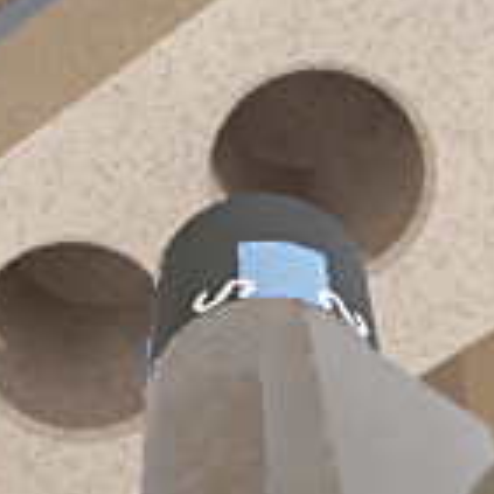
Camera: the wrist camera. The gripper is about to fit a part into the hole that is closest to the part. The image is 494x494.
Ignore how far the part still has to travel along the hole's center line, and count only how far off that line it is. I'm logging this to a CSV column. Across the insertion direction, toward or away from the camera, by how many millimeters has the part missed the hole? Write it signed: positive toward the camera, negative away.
-8.0
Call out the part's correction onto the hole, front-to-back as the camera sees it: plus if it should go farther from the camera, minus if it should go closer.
-8.0 mm
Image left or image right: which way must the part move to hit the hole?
Image right
